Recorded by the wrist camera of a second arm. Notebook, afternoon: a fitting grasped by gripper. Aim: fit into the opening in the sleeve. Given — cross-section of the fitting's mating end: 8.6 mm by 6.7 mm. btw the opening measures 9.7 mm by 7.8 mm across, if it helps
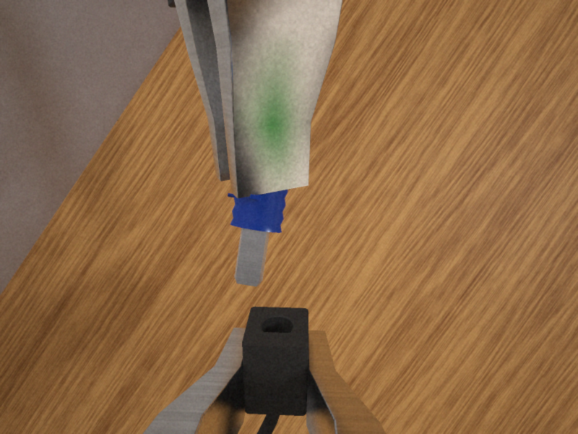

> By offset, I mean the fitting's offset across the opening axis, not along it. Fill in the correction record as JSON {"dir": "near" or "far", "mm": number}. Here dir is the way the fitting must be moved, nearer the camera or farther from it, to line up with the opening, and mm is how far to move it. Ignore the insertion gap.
{"dir": "near", "mm": 4.5}

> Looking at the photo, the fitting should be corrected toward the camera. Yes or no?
Yes

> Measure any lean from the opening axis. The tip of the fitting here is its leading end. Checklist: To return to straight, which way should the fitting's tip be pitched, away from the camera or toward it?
The tip should be pitched 13° away from the camera.

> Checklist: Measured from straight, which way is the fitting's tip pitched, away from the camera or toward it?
The tip is pitched 13° toward the camera.

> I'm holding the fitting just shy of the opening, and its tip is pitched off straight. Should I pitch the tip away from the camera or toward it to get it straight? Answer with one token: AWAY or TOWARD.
AWAY

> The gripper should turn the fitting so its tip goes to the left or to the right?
So the tip goes to the right.

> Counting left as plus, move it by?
-8.8 mm

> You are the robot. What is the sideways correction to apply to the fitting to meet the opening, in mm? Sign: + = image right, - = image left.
+8.8 mm
